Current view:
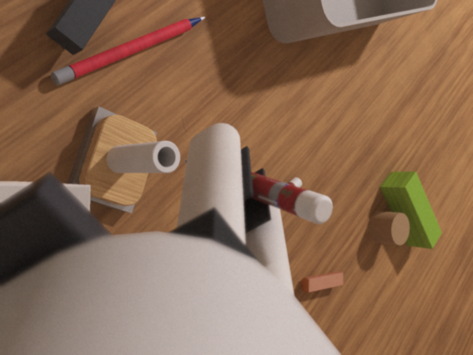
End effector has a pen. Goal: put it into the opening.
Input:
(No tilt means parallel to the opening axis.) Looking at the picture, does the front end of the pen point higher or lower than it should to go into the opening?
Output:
higher

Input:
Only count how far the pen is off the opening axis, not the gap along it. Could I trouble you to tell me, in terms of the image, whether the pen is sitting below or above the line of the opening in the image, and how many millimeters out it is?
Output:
Below, 2 mm

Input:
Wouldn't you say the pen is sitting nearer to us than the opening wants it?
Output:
Yes

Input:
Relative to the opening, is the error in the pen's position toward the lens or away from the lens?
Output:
Toward the lens

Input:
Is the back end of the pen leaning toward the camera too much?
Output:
Yes
